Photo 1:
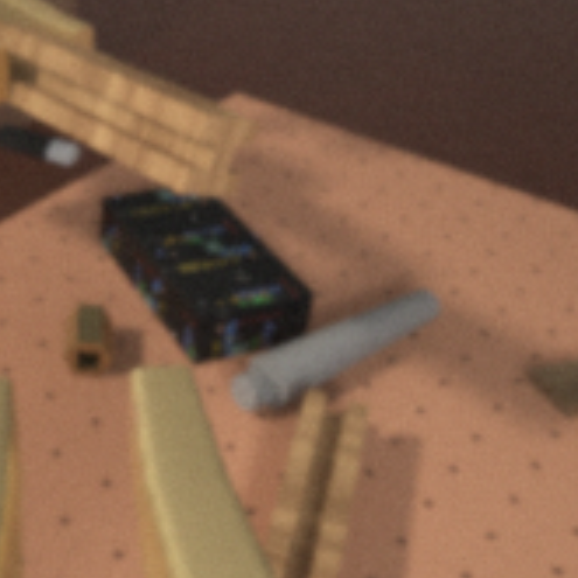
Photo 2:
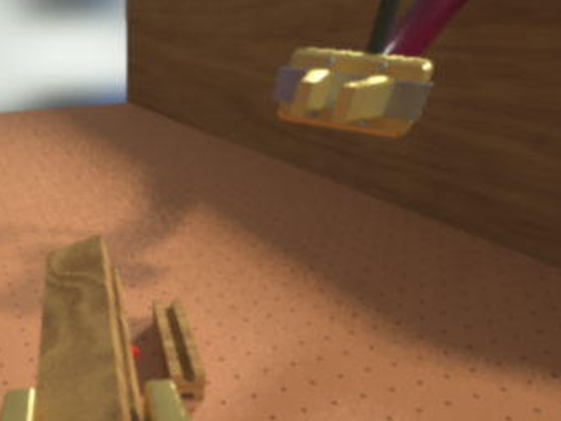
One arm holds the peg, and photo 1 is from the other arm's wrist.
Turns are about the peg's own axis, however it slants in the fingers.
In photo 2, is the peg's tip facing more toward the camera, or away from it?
away

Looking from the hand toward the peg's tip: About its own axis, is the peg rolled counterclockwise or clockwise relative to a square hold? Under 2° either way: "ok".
counterclockwise

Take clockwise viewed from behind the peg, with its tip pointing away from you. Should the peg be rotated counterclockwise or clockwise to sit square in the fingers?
clockwise

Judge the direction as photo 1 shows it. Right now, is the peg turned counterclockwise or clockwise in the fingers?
clockwise

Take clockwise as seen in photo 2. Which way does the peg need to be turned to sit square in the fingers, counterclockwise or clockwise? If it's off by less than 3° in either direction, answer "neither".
clockwise
